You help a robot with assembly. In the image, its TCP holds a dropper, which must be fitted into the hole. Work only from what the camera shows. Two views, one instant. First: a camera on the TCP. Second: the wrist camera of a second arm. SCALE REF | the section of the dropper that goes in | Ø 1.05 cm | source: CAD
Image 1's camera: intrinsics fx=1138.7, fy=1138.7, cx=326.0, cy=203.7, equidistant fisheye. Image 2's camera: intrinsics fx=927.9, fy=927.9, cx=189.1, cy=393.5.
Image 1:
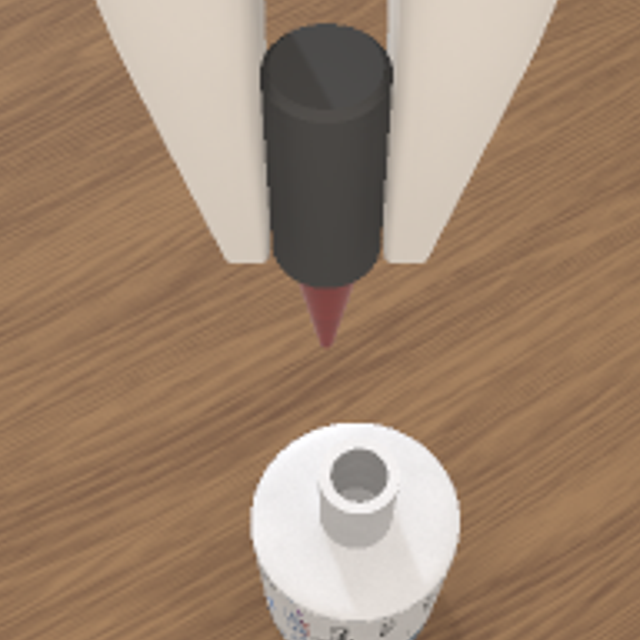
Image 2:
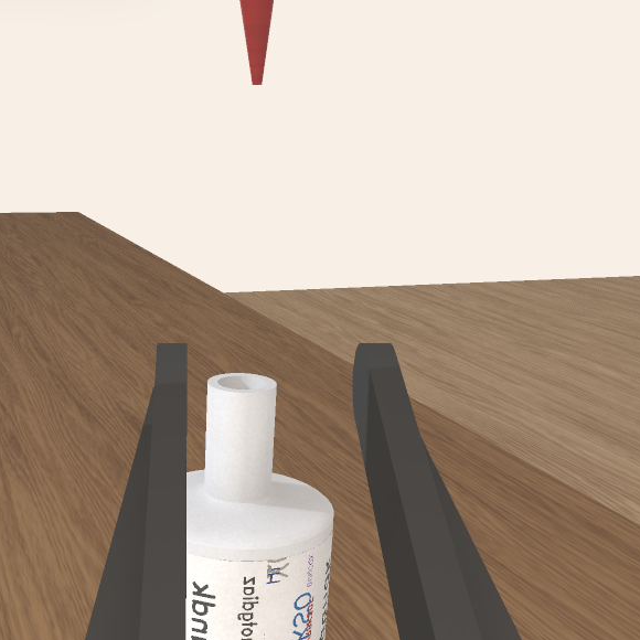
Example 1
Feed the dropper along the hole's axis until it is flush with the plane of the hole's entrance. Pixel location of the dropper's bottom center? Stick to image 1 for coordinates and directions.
[326, 483]
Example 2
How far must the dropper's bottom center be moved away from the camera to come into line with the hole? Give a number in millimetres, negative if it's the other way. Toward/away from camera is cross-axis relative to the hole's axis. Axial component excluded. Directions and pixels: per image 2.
7.1
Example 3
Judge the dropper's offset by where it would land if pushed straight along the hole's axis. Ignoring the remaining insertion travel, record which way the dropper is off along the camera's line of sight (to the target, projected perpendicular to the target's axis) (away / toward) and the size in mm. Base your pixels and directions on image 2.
Toward, 7.1 mm
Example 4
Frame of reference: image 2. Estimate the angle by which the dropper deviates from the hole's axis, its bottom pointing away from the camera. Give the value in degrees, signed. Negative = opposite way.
0
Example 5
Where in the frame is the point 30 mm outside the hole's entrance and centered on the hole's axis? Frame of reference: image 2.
[247, 261]
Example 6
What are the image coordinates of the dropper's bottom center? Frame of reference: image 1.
[326, 342]
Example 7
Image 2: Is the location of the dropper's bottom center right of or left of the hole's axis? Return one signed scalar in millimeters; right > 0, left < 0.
0.6
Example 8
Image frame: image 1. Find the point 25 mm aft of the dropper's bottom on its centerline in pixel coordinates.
[326, 256]
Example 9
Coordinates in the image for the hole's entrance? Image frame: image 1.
[359, 475]
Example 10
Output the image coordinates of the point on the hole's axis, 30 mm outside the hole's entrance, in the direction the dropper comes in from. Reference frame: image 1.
[363, 424]
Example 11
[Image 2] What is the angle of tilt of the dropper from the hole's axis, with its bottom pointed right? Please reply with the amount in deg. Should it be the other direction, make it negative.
3
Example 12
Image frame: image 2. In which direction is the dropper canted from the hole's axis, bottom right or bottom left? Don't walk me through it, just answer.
Right
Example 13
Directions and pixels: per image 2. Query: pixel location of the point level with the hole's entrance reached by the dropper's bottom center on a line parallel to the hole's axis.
[244, 391]
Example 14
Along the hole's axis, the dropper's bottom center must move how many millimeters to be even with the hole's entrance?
69.9 mm
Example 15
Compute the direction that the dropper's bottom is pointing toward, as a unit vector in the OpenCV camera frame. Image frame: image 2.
[0.02, 0.96, 0.29]
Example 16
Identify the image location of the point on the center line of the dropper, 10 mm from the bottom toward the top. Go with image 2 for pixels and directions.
[256, 35]
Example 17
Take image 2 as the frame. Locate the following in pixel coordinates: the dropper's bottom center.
[257, 84]
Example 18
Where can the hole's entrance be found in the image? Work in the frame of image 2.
[242, 382]
